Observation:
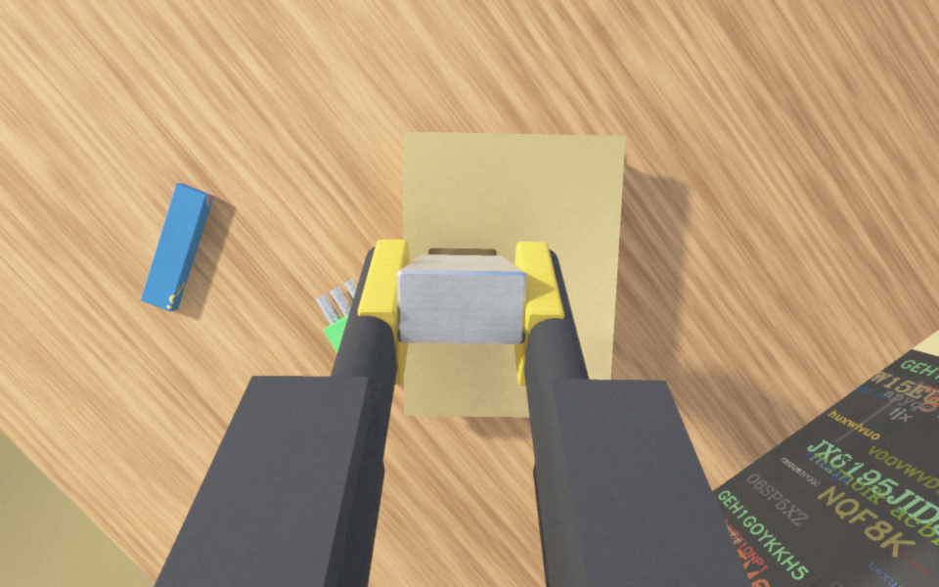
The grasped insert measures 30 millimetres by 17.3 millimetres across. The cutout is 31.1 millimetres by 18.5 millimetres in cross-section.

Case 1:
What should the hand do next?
It's lined up and straight, so slide it straight in.
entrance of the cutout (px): [462, 269]
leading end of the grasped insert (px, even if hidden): [462, 279]
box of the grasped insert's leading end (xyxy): [422, 256, 502, 301]
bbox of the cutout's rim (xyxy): [427, 247, 497, 289]
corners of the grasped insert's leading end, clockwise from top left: [422, 256], [502, 258], [501, 301], [422, 300]
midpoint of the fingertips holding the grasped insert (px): [462, 277]
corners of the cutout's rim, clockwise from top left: [427, 247], [497, 248], [496, 289], [427, 288]
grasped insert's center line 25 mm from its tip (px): [461, 288]
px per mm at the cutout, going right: 2.2
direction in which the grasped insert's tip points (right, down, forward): [-0.01, -0.14, 0.99]
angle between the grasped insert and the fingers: 31 degrees

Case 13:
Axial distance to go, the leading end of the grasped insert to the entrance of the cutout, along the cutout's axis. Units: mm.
Hard to tell when looking along the axis: probably 33 to 55 mm. A look from the side would help.
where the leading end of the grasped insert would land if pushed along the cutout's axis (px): [462, 268]
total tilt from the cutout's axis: 0 degrees
